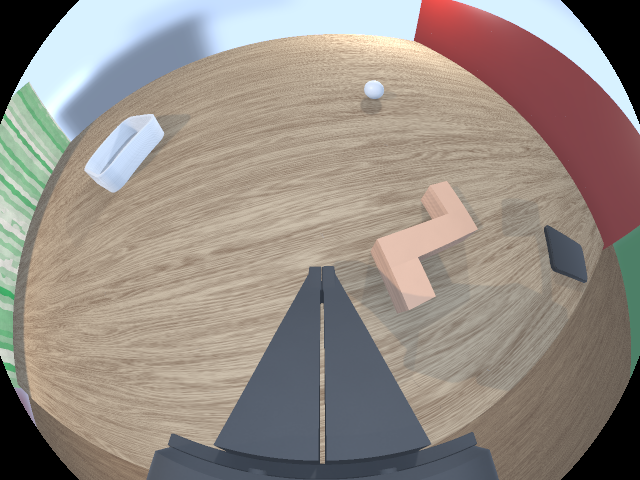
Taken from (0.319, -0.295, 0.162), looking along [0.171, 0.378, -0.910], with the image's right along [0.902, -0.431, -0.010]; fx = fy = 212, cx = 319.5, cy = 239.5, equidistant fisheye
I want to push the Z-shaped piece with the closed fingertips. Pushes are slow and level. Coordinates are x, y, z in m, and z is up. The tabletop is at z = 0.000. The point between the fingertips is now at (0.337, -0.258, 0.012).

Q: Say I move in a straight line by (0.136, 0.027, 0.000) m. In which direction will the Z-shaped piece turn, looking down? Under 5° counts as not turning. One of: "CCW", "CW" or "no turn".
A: CW

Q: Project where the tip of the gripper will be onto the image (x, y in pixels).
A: (432, 188)

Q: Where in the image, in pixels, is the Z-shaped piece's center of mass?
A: (428, 239)
